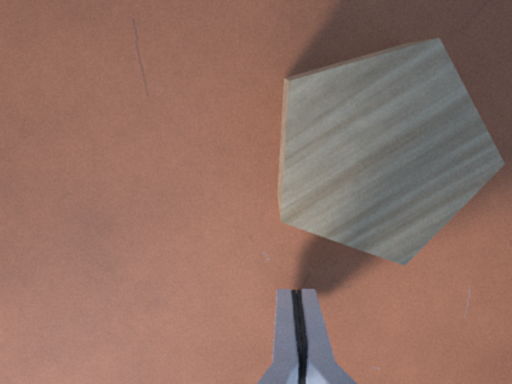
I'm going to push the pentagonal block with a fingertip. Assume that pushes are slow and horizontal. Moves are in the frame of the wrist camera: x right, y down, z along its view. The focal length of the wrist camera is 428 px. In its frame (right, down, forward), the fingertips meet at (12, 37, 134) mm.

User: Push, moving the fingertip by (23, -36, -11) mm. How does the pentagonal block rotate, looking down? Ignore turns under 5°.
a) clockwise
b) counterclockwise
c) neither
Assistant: b

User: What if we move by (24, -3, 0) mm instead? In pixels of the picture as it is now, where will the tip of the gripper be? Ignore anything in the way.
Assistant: (372, 298)

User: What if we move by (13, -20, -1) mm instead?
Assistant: (336, 246)
